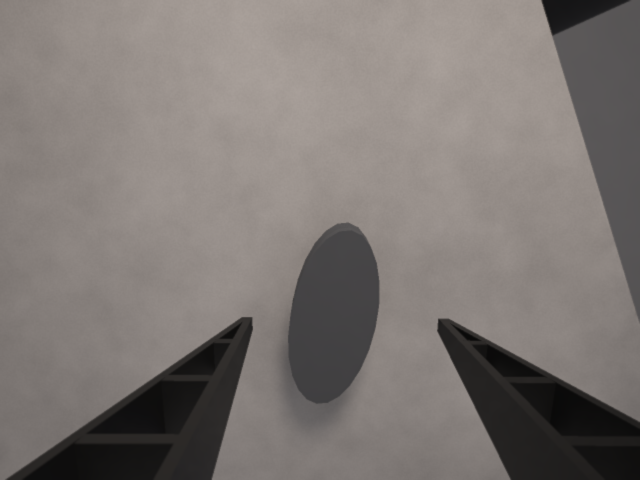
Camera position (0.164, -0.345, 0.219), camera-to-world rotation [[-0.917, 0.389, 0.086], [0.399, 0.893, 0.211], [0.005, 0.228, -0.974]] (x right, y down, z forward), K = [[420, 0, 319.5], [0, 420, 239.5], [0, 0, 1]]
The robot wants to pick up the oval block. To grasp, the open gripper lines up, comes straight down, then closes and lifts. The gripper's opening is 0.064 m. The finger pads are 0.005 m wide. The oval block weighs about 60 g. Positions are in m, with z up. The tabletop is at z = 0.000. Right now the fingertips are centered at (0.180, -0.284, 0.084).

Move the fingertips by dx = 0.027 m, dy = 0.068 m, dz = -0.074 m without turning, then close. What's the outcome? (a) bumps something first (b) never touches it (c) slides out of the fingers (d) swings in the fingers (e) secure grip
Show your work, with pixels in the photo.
Open fingertips: (281, 389) and (396, 390)
Their height above the table: 0.010 m
Way in: clear.
The fingers overlap it by 0.010 m from their tips.
They meet a corner or a slope.
That's too steep for friction to hold.
Answer: c
